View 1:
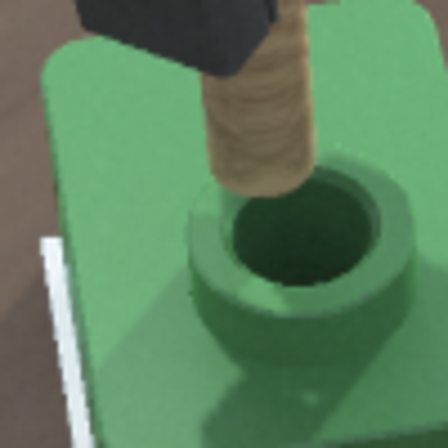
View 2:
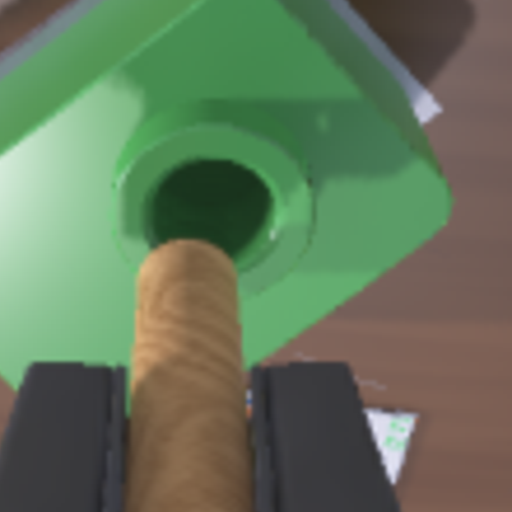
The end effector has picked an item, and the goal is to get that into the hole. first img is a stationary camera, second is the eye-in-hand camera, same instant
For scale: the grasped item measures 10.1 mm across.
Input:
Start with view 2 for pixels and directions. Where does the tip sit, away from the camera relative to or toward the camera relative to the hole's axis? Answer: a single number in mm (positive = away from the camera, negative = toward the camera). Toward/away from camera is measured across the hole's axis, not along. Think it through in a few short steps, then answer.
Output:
View 2: tip at (187, 279), hole at (213, 218)
View 1: tip at (262, 161), hole at (300, 226)
Let g be the gap along the axis, d the offset away from view 2's camera, and s the offset to the right in view 2
s ≈ -2.9 mm
In view 2 it looks 6.4 mm out along the axis: 0.44 g + 0.9 d + 0.02 s = 6.4
In view 1 it looks 6.3 mm out along the axis: 0.65 g + 0.4 d - 0.65 s = 6.3
Solving: g = 3.4 mm, d = 5.5 mm
Answer: +5.5

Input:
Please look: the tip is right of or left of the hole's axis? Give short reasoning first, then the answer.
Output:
Tip at (187, 279), hole at (213, 218)
Gap along the axis ≈ 3.5 mm
Pushed straight in, it lands at (187, 264)
Its miss has a component of 27.7 px left
Scale that way ≈ 9.65 px/mm
Offset = 27.7 / 9.65 = 2.9 mm
Answer: left

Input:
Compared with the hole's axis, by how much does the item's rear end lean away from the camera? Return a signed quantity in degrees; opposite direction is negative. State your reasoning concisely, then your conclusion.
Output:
If it were straight, the item would be seen about 29° from end-on
It's seen about 29° from end-on
Its rear end leans 29 - 29 = 0°
Answer: 0
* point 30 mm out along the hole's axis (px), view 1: (285, 6)
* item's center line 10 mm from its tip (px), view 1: (256, 88)
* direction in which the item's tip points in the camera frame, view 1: [0.07, 0.68, 0.73]
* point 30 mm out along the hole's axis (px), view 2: (222, 367)
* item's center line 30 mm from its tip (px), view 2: (188, 445)
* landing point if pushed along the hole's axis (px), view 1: (264, 185)

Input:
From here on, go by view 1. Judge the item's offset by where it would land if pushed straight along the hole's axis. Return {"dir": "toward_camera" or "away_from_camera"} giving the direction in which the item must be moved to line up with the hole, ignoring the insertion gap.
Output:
{"dir": "toward_camera"}

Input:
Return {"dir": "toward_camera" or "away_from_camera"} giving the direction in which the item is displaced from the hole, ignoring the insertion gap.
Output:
{"dir": "away_from_camera"}
